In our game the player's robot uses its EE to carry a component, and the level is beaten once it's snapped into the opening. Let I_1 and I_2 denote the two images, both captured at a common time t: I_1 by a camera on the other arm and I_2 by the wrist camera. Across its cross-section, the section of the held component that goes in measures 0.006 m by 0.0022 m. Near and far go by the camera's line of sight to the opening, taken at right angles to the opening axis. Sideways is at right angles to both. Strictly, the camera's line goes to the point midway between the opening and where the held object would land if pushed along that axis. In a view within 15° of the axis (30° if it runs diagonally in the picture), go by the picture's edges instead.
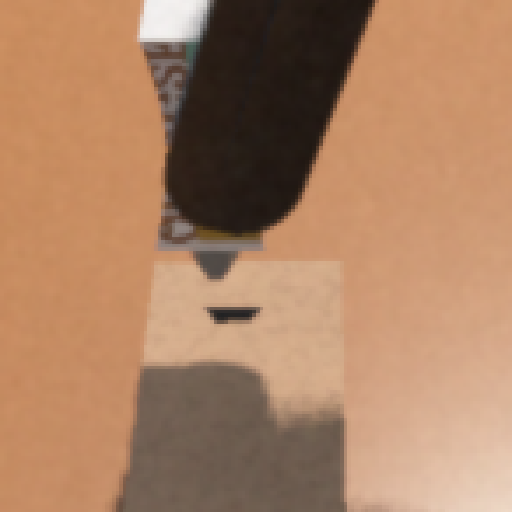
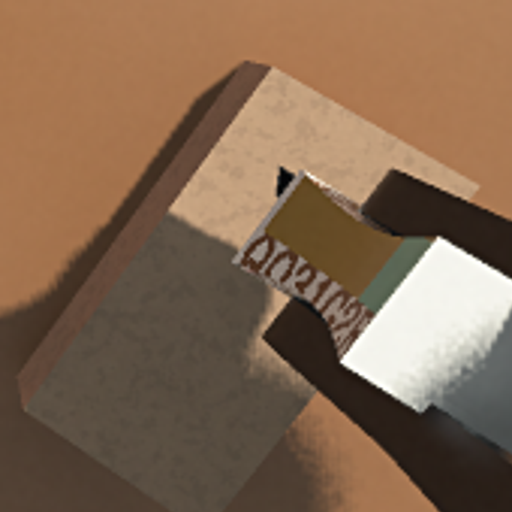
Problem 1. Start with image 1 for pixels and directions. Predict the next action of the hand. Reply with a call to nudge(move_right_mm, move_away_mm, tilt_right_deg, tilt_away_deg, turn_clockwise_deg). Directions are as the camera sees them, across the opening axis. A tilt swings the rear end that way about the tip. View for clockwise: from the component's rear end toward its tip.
nudge(1.9, 3.6, 0, 0, 0)
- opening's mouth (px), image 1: (233, 314)
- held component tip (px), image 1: (215, 277)
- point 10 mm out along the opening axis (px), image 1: (230, 252)
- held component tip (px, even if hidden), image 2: (295, 231)
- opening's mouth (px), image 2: (302, 195)
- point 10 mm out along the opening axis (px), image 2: (335, 214)
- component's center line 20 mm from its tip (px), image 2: (373, 284)
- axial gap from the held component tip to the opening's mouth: 9.0 mm
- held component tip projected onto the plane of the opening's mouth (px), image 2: (269, 213)
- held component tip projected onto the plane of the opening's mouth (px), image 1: (218, 333)
